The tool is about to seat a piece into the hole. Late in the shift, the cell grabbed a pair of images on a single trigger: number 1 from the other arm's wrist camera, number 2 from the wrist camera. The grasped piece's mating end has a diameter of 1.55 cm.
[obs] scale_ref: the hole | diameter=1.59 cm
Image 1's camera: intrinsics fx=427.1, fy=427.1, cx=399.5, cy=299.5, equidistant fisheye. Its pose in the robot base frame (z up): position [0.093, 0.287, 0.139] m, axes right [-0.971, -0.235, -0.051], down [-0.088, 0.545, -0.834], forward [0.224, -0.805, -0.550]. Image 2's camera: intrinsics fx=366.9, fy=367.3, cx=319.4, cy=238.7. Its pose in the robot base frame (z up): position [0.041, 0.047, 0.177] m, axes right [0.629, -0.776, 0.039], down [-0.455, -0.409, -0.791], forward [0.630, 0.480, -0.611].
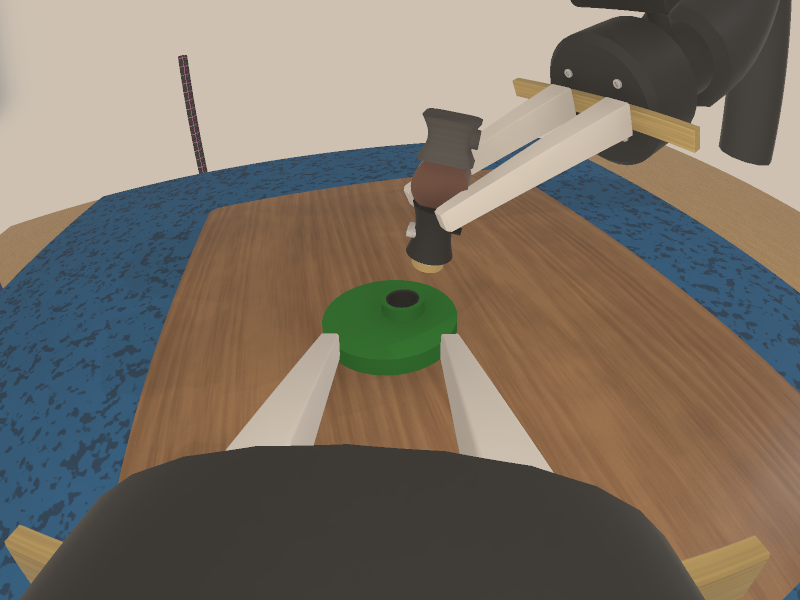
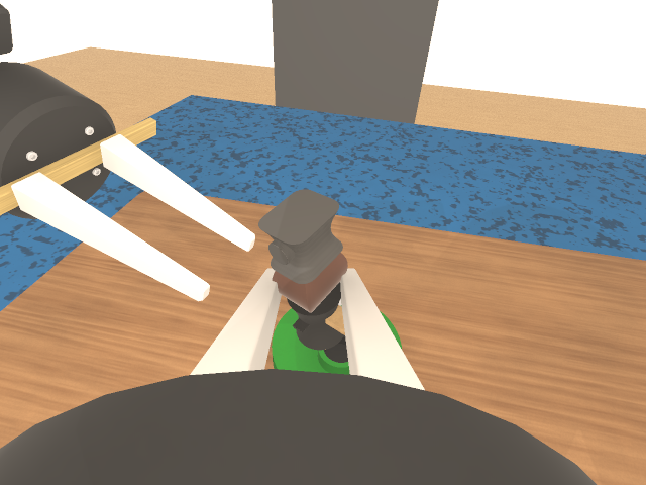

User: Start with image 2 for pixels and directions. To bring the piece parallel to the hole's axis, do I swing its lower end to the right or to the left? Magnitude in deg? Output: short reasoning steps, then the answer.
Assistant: Lower end at (322, 335)
50 mm back along its center line: (308, 262)
If it were straight, that would be at (328, 251)
The difference has a component of 17.9 px to the left
At about 2.69 px/mm, that's 17.9 / 2.69 = 6.7 mm
Its top leans asin(6.7 / 50) = 8° that way, so its lower end points to the right
Answer: left, 8 degrees
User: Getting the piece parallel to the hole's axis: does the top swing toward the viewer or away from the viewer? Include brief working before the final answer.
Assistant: Lower end at (322, 335)
50 mm back along its center line: (308, 262)
If it were straight, that would be at (328, 251)
The difference has a component of 11.4 px toward the viewer
At about 1.76 px/mm, that's 11.4 / 1.76 = 6.5 mm
Its top leans asin(6.5 / 50) = 7° that way, so its lower end points away from the viewer
Answer: away
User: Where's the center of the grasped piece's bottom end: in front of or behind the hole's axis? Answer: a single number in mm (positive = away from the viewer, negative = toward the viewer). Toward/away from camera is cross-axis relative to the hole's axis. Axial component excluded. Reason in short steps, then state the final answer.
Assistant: Image 2: lower end at (322, 335), hole at (340, 347)
Image 1: lower end at (427, 264), hole at (402, 298)
Let g be the gap along the axis, d the offset away from image 2's camera, and s the offset to the right in image 2
s ≈ -9.2 mm
In image 2 it looks 4.4 mm out along the axis: 0.59 g + 0.81 d + 0.03 s = 4.4
In image 1 it looks 15.7 mm out along the axis: 0.84 g - 0.17 d + 0.52 s = 15.7
Solving: g = 22.3 mm, d = -10.4 mm
Answer: -10.4
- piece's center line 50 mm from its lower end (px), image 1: (444, 167)
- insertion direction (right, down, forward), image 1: [0.05, 0.83, 0.55]
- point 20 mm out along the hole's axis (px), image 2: (343, 322)
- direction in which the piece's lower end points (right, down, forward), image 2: [0.11, 0.71, 0.69]
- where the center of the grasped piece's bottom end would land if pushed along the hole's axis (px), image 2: (320, 363)
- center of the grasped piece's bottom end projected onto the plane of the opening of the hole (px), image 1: (427, 302)
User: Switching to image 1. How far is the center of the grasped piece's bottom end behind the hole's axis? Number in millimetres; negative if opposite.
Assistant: -5.0
